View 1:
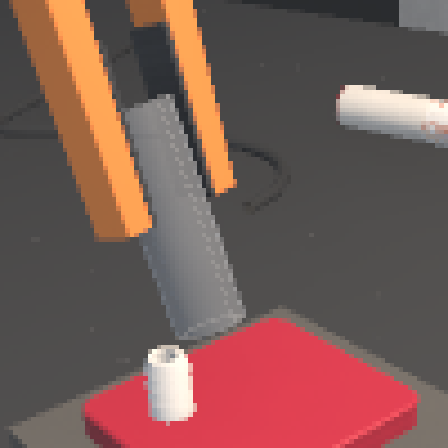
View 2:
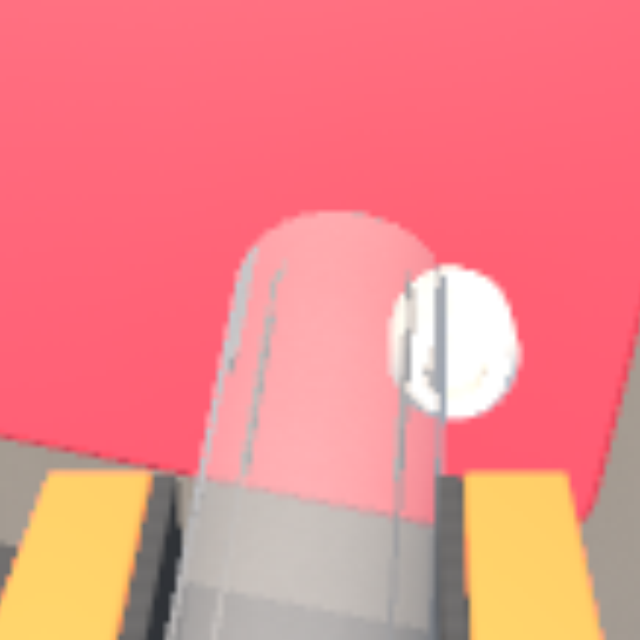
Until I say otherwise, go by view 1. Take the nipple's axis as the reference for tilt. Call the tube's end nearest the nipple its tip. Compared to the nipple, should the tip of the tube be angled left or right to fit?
Left.

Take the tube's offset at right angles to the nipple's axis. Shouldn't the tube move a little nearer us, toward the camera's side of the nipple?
Yes

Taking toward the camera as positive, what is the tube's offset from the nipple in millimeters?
-1.6 mm

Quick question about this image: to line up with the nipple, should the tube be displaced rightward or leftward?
It should be displaced leftward.

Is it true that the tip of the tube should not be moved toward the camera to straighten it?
Yes

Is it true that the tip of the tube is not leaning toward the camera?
No

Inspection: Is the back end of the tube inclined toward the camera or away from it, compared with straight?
The back end is inclined 18° away from the camera.
